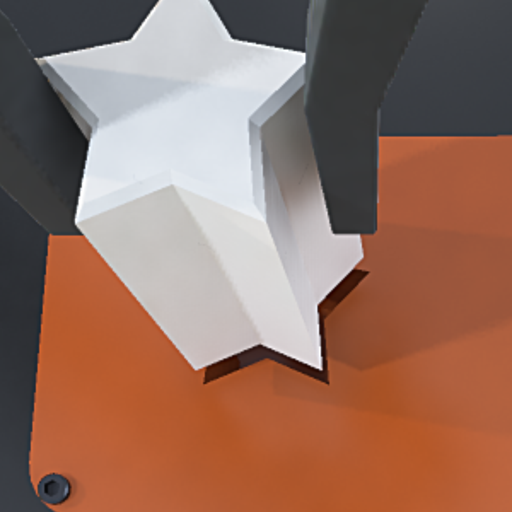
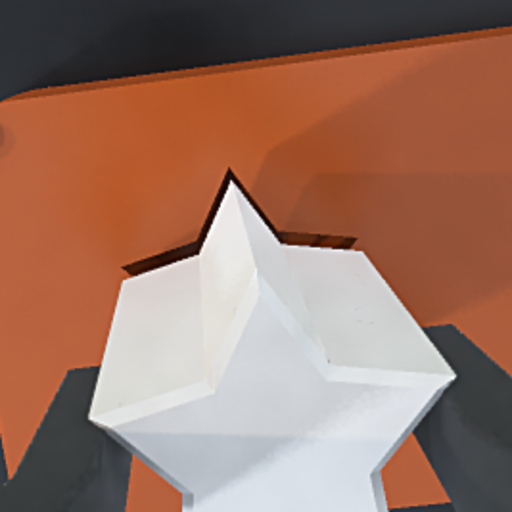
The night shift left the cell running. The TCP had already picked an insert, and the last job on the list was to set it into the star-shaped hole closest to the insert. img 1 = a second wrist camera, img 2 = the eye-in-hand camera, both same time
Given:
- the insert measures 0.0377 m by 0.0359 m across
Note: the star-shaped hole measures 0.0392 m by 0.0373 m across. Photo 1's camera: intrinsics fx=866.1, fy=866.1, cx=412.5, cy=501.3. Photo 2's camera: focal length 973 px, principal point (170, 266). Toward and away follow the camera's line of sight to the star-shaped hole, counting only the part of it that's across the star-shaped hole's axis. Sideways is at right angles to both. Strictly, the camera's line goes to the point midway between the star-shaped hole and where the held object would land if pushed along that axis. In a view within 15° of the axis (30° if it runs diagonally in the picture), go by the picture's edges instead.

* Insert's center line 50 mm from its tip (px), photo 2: (272, 428)
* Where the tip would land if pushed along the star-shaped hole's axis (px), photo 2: (243, 290)
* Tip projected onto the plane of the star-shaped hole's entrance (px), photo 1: (269, 303)
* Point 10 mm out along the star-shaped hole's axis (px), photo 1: (259, 280)
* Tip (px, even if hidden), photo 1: (263, 290)
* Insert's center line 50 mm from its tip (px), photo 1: (190, 132)
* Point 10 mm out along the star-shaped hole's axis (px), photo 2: (246, 306)
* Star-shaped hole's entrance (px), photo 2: (243, 289)
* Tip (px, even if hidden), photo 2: (245, 301)
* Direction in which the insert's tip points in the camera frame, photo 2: [0.02, -0.24, 0.97]
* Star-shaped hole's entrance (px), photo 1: (269, 302)
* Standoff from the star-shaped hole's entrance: 6.1 mm
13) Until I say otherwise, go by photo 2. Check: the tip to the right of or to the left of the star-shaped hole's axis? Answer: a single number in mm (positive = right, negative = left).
0.0
